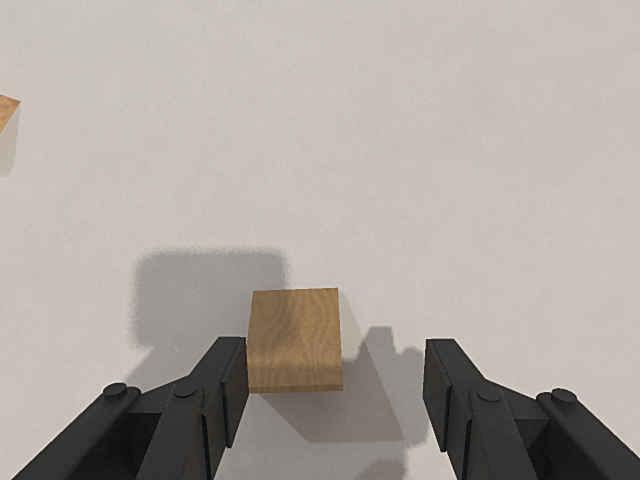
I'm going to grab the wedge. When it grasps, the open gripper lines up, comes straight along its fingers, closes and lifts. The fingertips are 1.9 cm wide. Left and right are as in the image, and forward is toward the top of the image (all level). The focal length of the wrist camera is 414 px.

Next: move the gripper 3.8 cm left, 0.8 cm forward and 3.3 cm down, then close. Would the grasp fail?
Yes

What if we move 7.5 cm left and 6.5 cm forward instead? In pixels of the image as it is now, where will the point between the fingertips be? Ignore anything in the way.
(106, 162)

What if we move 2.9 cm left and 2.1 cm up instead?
(214, 369)
